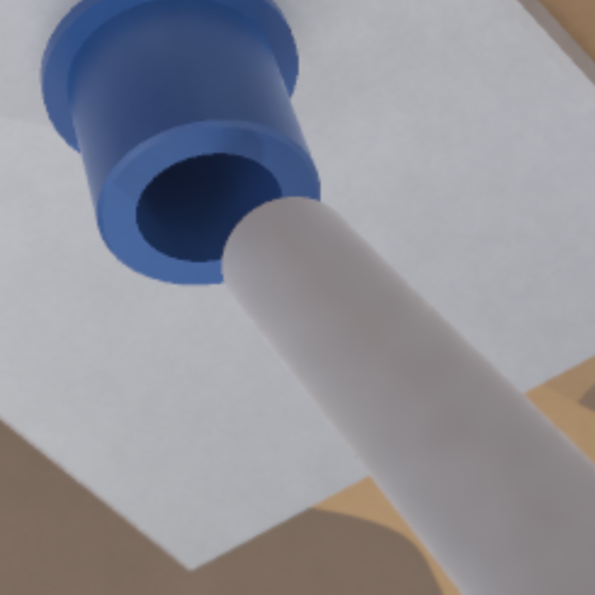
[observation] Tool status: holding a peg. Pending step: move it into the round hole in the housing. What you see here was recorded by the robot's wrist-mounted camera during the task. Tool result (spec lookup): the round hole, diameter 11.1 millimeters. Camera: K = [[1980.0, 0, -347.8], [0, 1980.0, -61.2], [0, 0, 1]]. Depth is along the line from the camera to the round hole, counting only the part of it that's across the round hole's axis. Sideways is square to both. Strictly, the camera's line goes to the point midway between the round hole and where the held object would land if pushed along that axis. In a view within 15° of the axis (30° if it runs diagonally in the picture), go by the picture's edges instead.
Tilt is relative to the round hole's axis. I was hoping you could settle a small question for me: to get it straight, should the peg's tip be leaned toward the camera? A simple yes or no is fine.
Yes

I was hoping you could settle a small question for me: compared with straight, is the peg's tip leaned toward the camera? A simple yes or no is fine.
No

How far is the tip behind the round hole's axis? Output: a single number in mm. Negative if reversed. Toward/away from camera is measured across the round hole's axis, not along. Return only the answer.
-1.2

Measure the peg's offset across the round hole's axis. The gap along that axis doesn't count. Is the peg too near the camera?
Yes

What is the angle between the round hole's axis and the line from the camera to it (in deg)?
44°

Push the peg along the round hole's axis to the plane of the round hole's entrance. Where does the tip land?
(262, 181)

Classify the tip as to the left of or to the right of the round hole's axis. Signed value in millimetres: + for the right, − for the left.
+4.4

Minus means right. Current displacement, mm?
-4.4 mm

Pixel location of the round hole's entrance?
(209, 208)

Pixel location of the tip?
(289, 261)

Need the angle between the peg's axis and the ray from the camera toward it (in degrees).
29°

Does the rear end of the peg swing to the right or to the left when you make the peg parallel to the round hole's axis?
Left

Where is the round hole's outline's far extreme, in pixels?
(225, 258)
